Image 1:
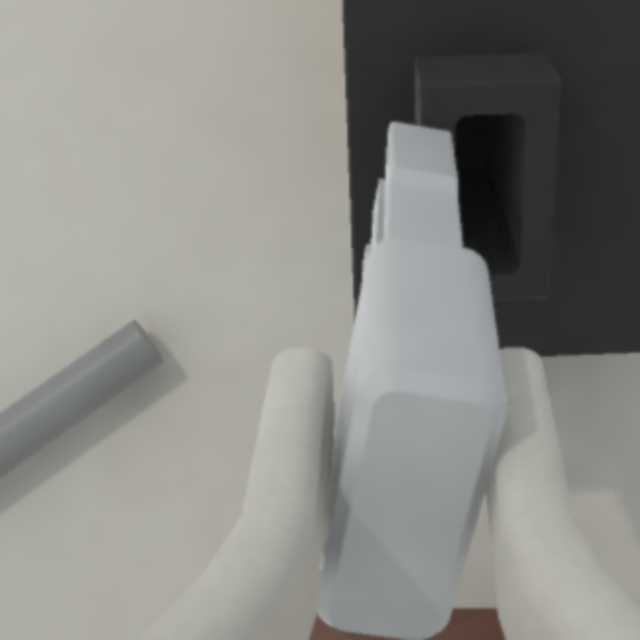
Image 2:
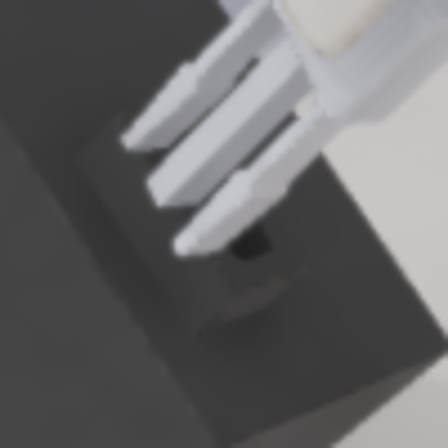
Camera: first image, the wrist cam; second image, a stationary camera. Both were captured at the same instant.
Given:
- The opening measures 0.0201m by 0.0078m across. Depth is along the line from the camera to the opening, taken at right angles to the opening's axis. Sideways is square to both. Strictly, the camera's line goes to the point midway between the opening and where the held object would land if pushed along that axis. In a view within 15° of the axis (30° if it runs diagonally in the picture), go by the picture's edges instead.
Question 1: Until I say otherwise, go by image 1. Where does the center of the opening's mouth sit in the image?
(488, 197)
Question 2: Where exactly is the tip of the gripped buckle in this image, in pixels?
(406, 197)
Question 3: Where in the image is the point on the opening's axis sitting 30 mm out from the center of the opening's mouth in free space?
(532, 353)
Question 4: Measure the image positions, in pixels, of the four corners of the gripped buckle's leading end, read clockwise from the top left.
(390, 121), (451, 132), (421, 267), (363, 258)
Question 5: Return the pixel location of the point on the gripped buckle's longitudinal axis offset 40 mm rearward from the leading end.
(406, 435)
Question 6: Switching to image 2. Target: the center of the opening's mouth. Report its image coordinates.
(214, 191)
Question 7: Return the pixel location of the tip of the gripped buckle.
(170, 194)
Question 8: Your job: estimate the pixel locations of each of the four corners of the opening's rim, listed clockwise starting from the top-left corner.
(151, 132), (188, 120), (276, 249), (239, 263)
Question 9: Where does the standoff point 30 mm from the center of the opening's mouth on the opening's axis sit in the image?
(370, 42)
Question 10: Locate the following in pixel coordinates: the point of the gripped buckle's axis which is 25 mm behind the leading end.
(292, 71)
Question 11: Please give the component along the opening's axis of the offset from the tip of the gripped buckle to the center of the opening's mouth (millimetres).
1.2 mm
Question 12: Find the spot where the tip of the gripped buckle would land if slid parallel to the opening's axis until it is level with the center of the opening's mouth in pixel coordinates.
(164, 200)
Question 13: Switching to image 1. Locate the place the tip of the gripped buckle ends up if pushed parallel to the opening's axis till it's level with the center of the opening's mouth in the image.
(406, 192)
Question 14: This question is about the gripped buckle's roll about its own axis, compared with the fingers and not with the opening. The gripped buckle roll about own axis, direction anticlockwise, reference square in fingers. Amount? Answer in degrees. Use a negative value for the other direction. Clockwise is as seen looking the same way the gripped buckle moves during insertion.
-11
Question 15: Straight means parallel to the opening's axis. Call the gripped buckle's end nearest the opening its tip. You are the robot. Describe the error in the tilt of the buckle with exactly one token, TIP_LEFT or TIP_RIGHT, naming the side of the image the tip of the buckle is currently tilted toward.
TIP_RIGHT
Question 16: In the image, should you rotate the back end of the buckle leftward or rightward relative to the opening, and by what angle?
Rightward, 3°
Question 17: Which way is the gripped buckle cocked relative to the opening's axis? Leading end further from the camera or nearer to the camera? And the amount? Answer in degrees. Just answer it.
further, 1 deg
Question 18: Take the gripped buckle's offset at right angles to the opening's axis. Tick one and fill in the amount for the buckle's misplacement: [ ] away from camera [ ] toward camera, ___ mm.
Toward camera, 2.7 mm
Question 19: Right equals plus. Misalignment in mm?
-8.9 mm
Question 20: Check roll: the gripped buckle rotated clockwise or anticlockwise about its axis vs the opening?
clockwise
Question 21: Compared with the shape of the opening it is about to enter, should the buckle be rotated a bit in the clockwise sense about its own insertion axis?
No
